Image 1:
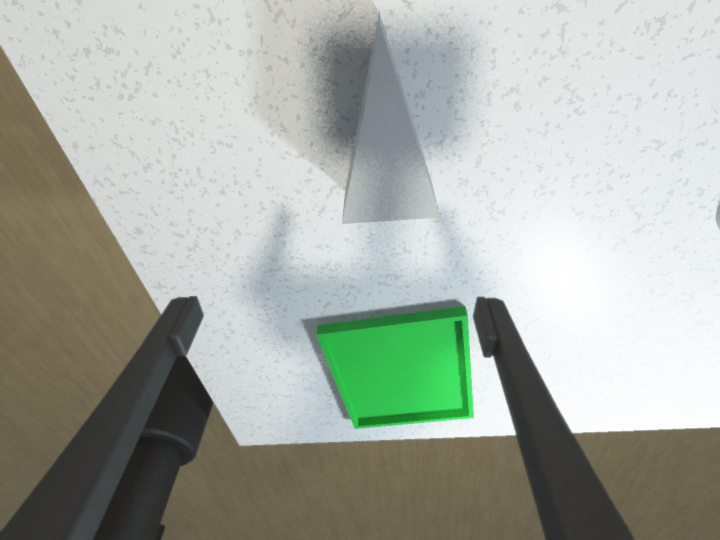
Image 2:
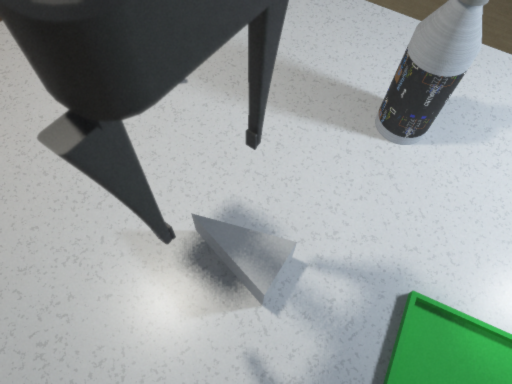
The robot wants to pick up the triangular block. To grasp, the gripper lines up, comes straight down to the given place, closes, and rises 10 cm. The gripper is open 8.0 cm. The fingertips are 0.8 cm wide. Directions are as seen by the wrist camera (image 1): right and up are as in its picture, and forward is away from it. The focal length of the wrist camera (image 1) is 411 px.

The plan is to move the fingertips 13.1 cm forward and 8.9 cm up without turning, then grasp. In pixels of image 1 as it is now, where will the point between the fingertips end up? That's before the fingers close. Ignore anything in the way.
(348, 142)

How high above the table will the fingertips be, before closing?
1.1 cm

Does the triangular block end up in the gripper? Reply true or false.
false

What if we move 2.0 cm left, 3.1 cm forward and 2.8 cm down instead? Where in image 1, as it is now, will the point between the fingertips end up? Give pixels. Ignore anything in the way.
(288, 375)

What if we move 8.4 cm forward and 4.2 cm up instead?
(346, 207)
